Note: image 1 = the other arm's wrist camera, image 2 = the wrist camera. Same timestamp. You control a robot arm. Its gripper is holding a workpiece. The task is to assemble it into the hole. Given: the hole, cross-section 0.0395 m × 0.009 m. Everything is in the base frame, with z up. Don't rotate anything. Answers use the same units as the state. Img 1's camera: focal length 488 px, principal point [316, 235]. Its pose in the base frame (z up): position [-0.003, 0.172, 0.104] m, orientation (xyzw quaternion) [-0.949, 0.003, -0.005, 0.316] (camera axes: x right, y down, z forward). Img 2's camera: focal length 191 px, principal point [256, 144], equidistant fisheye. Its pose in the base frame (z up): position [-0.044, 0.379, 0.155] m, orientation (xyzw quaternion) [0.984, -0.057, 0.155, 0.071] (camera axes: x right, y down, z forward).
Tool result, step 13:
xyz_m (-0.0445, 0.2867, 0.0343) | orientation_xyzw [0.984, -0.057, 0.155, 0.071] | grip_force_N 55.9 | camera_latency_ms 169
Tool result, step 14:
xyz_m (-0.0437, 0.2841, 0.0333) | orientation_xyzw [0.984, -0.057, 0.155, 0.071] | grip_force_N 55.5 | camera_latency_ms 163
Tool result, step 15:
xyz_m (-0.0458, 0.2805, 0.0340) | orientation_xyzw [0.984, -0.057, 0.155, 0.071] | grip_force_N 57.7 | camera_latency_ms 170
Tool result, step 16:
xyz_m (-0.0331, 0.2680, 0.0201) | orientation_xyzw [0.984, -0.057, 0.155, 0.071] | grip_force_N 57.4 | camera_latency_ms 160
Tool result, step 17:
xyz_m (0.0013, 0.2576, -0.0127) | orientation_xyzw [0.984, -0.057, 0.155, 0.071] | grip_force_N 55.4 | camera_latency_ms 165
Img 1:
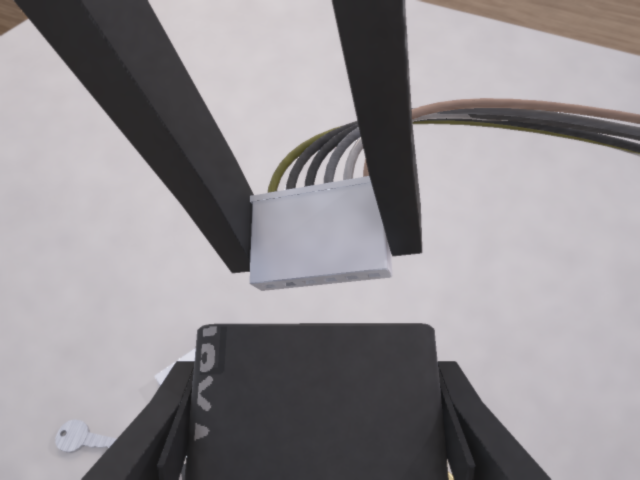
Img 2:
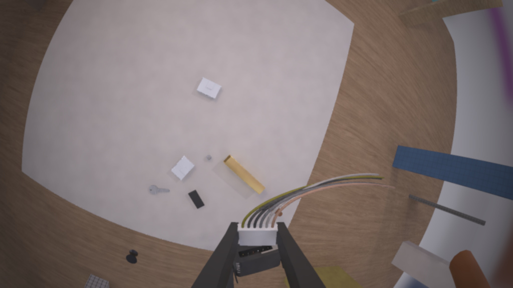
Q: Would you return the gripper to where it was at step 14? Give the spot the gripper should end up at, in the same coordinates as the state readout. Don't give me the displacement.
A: (-0.0437, 0.2841, 0.0333)
